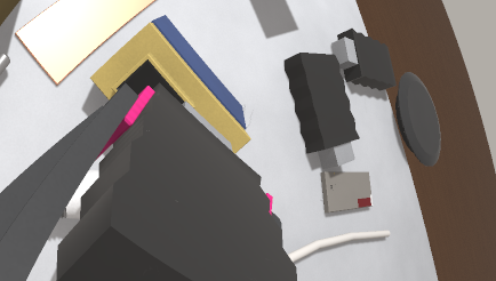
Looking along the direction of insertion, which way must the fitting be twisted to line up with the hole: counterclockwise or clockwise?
clockwise
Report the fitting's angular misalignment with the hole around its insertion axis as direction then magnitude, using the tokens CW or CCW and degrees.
CCW 4
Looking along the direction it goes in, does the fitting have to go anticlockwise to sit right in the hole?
No
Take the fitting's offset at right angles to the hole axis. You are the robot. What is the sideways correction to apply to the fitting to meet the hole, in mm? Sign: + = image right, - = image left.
-14 mm
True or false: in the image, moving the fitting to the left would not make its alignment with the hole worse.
True
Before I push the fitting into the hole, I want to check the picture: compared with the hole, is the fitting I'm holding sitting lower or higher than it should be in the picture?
lower
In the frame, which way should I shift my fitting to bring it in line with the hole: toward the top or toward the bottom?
top
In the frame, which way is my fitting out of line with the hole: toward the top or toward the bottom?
bottom
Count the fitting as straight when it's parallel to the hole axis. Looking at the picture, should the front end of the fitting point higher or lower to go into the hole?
lower
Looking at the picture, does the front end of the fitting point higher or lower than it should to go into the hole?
higher
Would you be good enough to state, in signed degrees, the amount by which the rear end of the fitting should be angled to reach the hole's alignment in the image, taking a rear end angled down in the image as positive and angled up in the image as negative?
-5°
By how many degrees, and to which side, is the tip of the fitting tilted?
5° to the right
